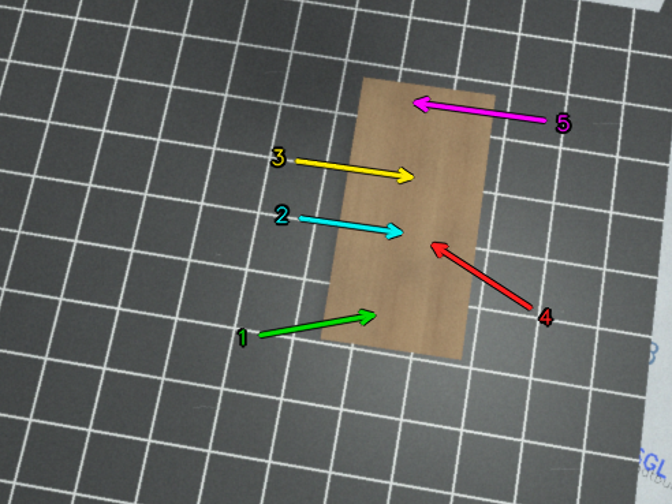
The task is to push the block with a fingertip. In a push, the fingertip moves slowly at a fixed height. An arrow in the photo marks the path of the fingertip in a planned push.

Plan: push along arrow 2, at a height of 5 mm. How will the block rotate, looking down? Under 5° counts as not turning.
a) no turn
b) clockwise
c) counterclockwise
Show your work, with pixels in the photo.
The push goes from [301, 218] to [399, 232].
In the photo, it goes mostly right.
The center of mass is at [410, 226]. Projected to the push's height, it's at [409, 235].
The push's line passes through the center of mass.
Pushing right, through the center of mass, slides it with almost no turn.
Answer: a
